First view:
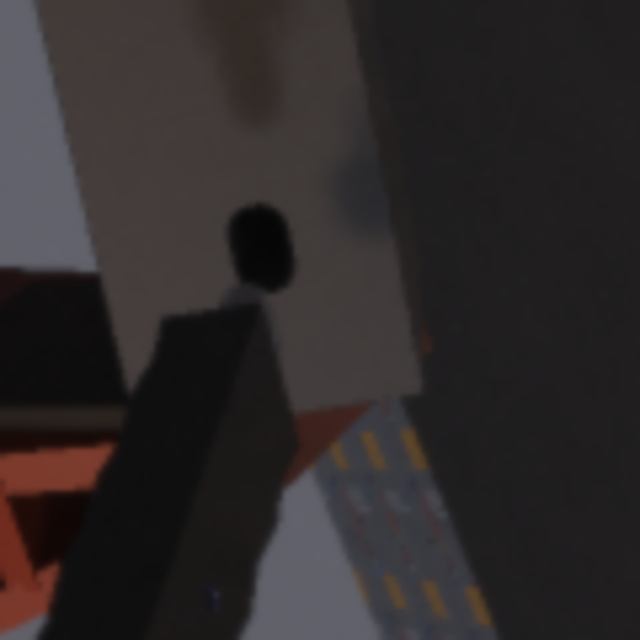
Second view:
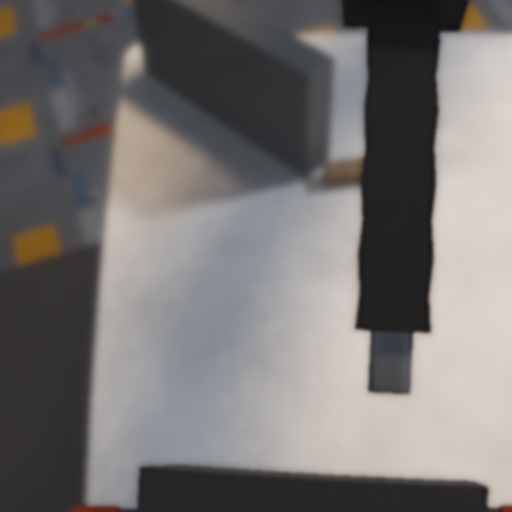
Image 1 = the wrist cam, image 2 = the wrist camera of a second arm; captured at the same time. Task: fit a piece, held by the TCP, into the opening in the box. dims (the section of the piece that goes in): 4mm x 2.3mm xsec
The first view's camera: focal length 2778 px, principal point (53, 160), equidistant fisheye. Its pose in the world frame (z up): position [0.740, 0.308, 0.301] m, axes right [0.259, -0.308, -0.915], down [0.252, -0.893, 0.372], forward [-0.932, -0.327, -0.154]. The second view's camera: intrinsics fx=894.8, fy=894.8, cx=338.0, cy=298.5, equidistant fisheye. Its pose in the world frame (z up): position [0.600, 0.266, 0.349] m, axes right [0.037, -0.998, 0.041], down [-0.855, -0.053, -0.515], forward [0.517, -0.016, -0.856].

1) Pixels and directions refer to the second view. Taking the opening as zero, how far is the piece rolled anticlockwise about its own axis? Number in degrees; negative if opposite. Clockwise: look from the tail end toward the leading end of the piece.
3
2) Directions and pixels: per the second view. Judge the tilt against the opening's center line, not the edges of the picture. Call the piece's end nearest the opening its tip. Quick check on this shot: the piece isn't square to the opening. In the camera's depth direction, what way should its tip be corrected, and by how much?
Toward the camera, 7°
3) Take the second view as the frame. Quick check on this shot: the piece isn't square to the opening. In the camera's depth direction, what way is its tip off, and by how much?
Away from the camera, 7°
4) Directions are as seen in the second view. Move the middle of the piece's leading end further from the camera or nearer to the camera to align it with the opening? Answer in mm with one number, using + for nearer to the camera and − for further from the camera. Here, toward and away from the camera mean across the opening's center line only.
0
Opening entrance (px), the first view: (261, 249)
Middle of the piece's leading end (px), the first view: (251, 323)
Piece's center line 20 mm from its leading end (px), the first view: (167, 566)
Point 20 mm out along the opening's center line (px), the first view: (247, 457)
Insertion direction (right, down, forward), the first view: [0.10, -0.37, 0.92]
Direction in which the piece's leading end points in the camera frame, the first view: [0.22, -0.39, 0.89]
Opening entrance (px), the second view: (383, 478)
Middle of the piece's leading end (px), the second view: (389, 393)
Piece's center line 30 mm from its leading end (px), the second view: (402, 63)
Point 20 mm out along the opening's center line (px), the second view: (394, 255)
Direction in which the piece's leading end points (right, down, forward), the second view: [-0.04, 1.00, -0.04]
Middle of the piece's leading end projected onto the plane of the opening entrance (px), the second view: (385, 478)
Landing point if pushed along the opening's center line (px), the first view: (257, 252)
